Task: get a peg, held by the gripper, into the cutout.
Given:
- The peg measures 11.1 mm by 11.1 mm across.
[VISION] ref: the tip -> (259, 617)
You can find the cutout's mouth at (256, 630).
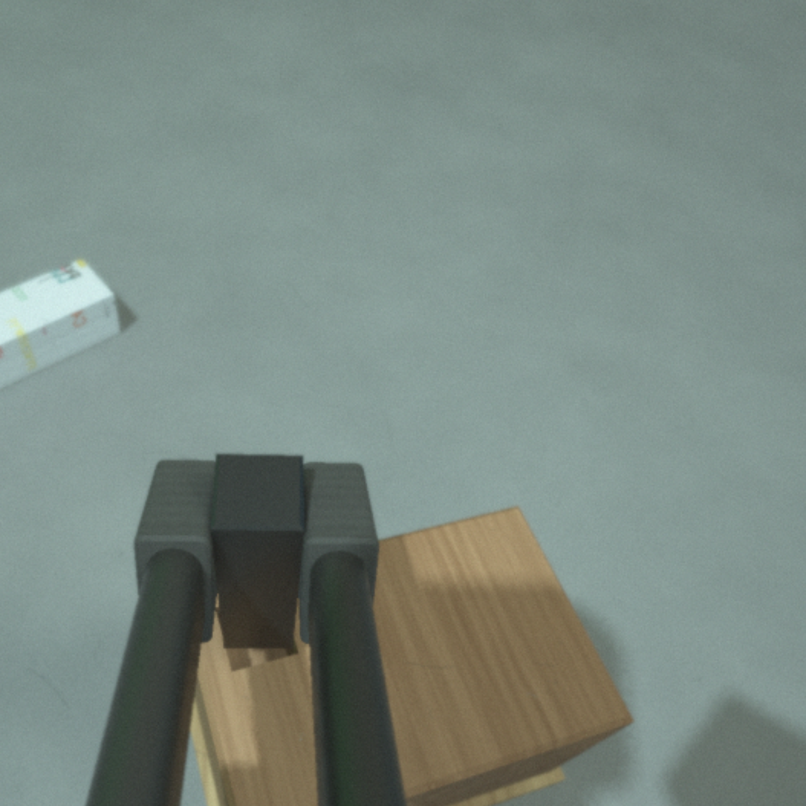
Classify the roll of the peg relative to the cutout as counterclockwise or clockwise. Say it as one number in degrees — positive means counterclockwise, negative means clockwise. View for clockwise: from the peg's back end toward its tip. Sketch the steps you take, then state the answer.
Across its tip, its midline runs from (228, 617) to (289, 617)
Matched to the cutout, that would run from (229, 625) to (288, 609)
So it's rolled about 17° clockwise
So: -17

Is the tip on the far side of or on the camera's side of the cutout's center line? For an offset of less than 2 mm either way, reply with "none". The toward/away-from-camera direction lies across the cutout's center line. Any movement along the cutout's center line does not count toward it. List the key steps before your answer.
Tip at (259, 617), cutout at (256, 630)
Gap along the axis ≈ 6.5 mm
Pushed straight in, it lands at (257, 631)
Its miss has a component of 1.4 px towards the camera
Scale that way ≈ 5.55 px/mm
Offset = 1.4 / 5.55 = 0.3 mm
So: none

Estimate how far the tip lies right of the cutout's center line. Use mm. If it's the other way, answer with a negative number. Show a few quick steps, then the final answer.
Tip at (259, 617), cutout at (256, 630)
Gap along the axis ≈ 6.5 mm
Pushed straight in, it lands at (257, 631)
Its miss has a component of 1.3 px right
Scale that way ≈ 5.79 px/mm
Offset = 1.3 / 5.79 = 0.2 mm
So: 0.2
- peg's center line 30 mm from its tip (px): (258, 526)
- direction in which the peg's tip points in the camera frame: [-0.04, 0.58, 0.81]
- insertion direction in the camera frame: [-0.08, 0.57, 0.82]
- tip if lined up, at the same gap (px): (257, 615)
